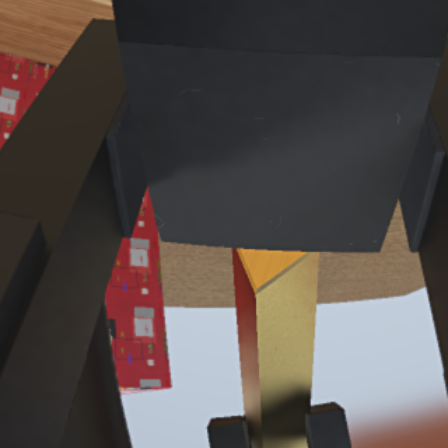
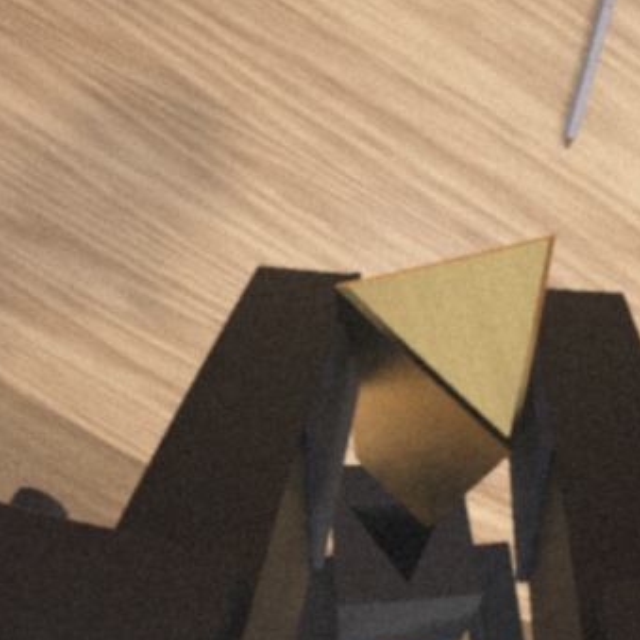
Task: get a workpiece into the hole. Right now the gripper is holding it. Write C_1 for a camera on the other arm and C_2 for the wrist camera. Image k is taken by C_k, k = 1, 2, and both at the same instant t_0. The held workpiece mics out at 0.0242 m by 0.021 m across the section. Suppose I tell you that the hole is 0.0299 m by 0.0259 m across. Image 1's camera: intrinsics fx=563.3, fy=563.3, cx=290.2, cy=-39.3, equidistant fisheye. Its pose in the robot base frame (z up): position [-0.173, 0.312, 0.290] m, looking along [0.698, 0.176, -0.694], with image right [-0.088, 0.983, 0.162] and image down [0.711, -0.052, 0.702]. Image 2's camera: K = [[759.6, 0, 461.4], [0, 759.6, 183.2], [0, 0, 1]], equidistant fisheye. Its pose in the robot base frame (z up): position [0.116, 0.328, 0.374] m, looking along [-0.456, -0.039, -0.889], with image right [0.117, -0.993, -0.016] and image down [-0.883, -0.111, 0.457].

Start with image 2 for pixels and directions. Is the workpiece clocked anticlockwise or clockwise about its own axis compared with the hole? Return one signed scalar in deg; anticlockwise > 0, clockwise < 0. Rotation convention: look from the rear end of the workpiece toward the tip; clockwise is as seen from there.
+10
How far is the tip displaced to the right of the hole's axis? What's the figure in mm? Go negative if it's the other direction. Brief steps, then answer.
Tip at (411, 473), hole at (401, 528)
Gap along the axis ≈ 39.8 mm
Pushed straight in, it lands at (403, 536)
Its miss has a component of 3.1 px to the right
Scale that way ≈ 3.51 px/mm
Offset = 3.1 / 3.51 = 0.9 mm
So: +0.9
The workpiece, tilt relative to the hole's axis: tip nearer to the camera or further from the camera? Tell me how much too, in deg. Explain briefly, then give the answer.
If it were straight, the workpiece would be seen about 28° from end-on
It's seen about 8° from end-on
Its rear end leans 28 - 8 = 20° nearer to the camera, so its tip points further from the camera
So: Further, 20°
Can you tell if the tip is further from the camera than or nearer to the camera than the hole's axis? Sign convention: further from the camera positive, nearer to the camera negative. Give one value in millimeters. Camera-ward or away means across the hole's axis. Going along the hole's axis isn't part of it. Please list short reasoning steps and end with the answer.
Image 2: tip at (411, 473), hole at (401, 528)
Image 1: tip at (268, 256), hole at (274, 157)
Let g be the gap along the axis, d the offset away from image 2's camera, and s the offset to the right in image 2
s ≈ 0.9 mm
In image 2 it looks 13.8 mm out along the axis: 0.4 g + 0.92 d = 13.8
In image 1 it looks 26.6 mm out along the axis: 0.62 g - 0.77 d + 0.17 s = 26.6
Solving: g = 39.8 mm, d = -2.3 mm
So: -2.3
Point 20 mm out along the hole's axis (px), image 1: (272, 208)
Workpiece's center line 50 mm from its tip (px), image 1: (270, 368)
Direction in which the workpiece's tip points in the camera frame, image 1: [0.01, -0.98, -0.21]
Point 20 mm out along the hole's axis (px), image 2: (404, 499)
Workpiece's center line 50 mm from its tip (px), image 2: (425, 437)
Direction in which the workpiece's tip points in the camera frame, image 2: [-0.11, 0.49, 0.86]
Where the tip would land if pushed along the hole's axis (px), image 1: (272, 166)
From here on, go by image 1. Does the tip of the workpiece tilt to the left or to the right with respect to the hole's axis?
Left
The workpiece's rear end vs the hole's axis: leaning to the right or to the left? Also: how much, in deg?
Right, 2°
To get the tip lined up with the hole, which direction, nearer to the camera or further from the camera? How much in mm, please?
Further, 2.4 mm
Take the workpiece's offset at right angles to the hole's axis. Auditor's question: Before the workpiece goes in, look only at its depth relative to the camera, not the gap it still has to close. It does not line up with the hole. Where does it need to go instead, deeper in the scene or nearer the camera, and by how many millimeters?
Deeper in the scene, 2.4 mm
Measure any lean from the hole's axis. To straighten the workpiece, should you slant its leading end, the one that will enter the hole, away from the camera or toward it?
toward
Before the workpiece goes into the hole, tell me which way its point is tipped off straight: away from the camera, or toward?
Away
